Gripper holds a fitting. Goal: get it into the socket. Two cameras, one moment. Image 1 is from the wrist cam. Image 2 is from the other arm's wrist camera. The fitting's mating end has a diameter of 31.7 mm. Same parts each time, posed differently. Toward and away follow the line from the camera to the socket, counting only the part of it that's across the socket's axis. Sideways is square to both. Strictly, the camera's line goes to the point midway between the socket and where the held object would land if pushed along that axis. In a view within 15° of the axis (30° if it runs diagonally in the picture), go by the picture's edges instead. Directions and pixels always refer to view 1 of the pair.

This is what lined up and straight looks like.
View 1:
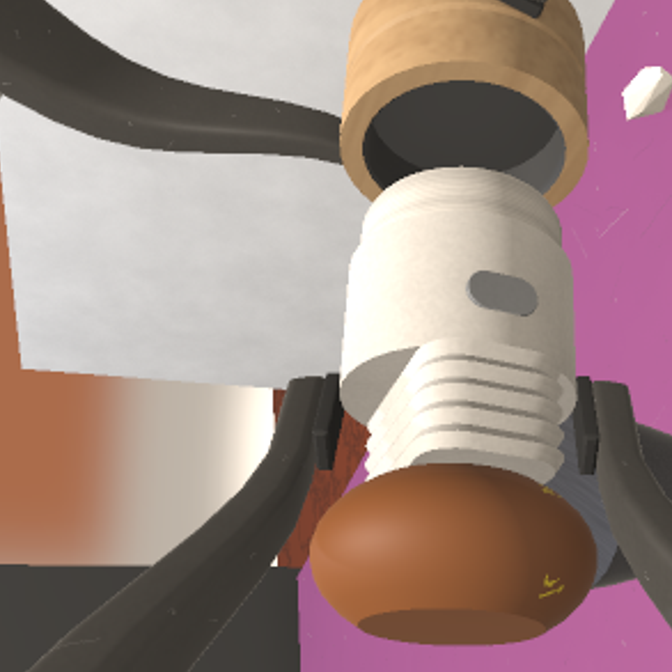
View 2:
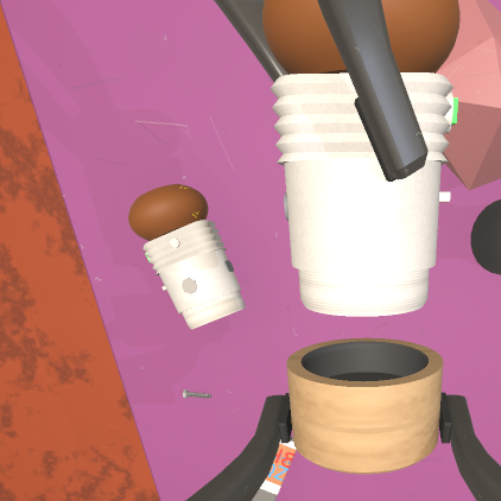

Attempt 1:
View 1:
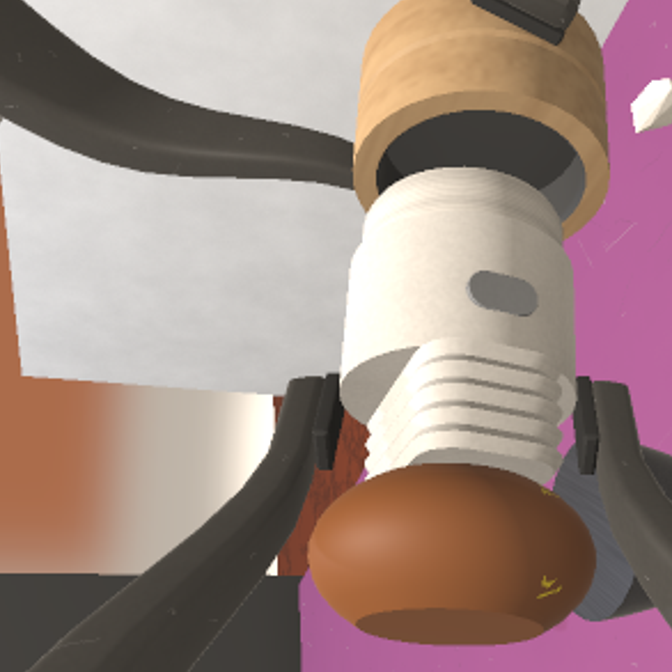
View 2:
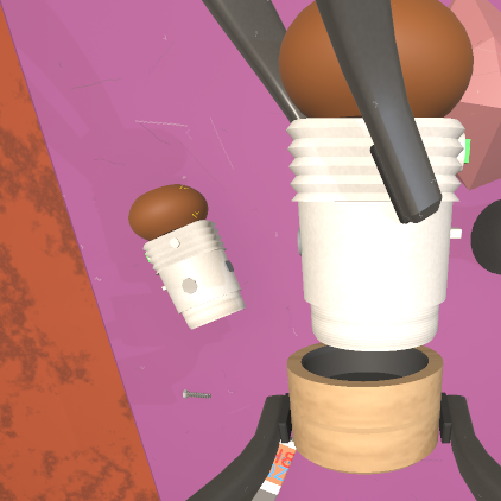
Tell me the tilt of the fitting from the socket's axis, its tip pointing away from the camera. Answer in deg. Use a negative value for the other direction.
0

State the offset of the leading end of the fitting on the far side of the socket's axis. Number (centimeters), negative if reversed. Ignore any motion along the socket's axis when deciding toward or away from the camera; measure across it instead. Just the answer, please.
0.18

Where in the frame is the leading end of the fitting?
(463, 229)

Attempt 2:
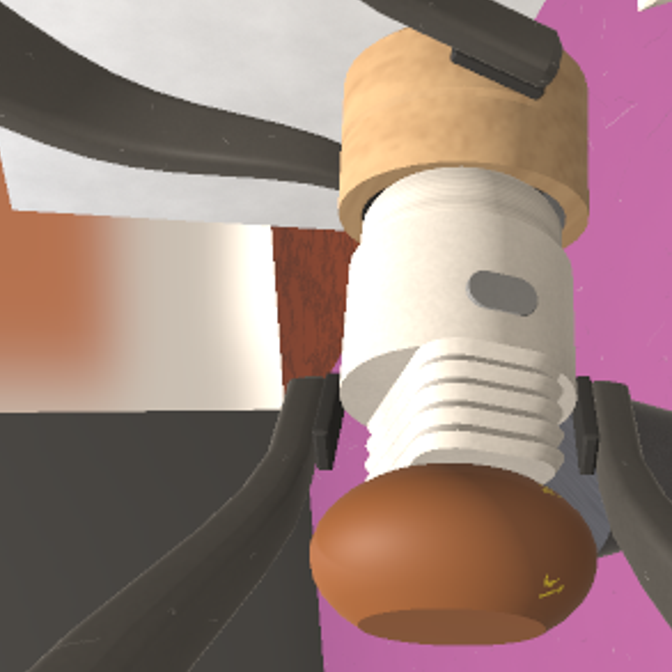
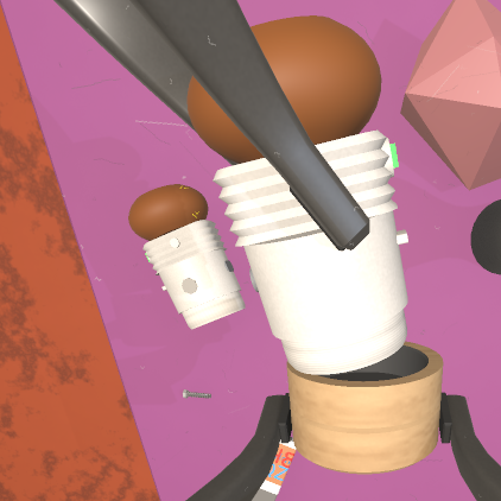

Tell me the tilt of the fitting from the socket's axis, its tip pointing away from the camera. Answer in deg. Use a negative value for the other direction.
12

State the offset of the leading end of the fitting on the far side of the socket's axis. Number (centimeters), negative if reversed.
-0.46

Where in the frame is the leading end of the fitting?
(462, 229)

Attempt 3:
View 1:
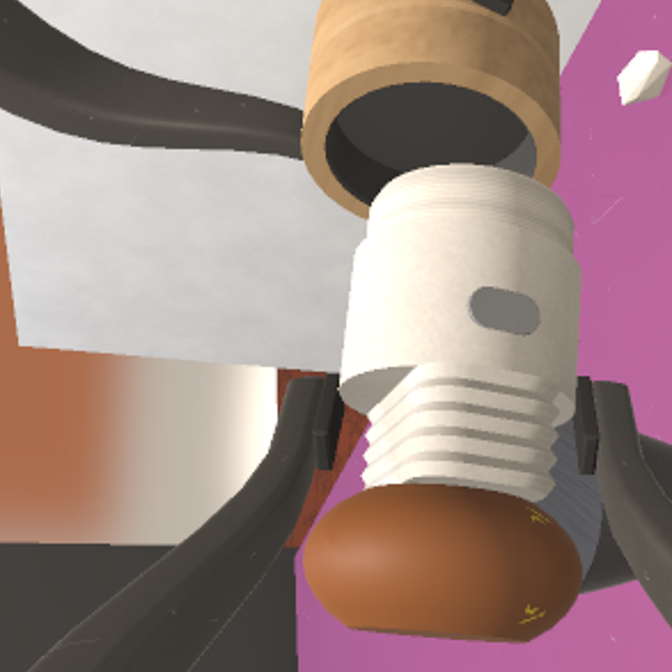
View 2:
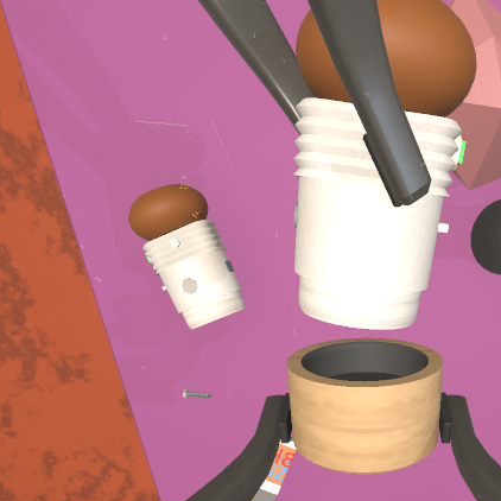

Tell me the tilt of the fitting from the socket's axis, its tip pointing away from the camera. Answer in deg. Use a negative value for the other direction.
-7

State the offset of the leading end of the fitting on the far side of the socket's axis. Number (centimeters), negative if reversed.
0.01

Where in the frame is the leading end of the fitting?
(472, 217)

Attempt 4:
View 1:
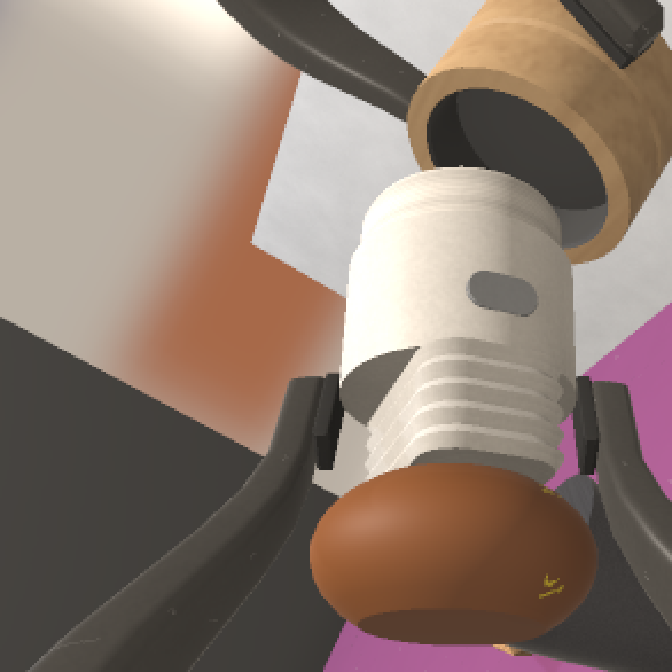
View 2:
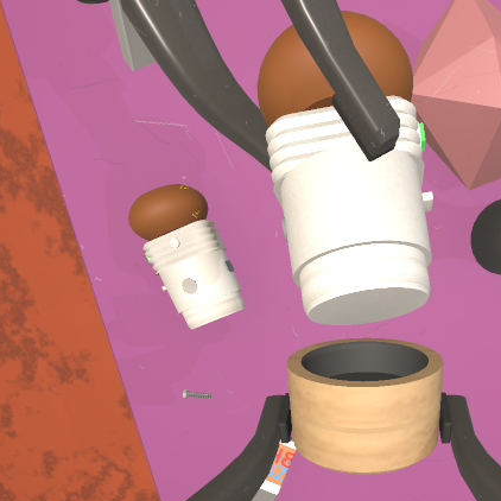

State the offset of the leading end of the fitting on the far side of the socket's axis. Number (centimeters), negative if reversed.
0.10

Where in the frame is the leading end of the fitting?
(462, 229)
